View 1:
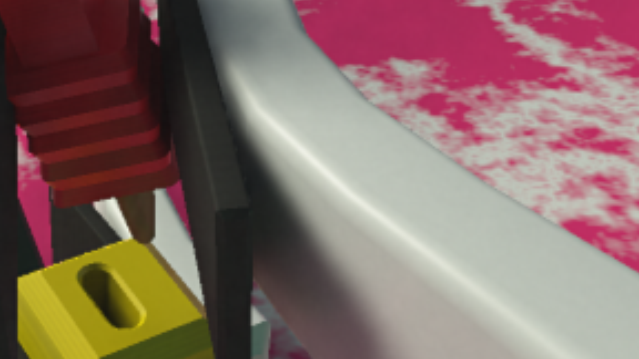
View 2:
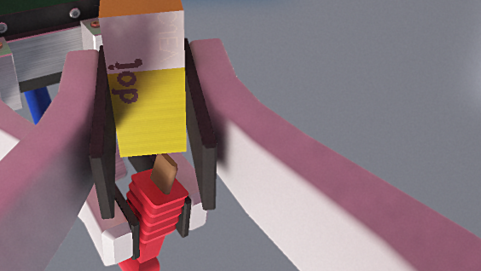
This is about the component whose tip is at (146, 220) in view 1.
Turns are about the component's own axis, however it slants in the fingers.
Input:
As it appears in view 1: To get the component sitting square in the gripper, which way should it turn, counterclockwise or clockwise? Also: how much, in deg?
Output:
Counterclockwise, 7 degrees

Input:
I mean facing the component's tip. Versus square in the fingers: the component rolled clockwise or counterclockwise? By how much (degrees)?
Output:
Counterclockwise, 7 degrees

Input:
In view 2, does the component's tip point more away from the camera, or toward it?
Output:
Toward

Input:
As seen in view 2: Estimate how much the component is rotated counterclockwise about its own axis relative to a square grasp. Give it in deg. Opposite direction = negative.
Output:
7
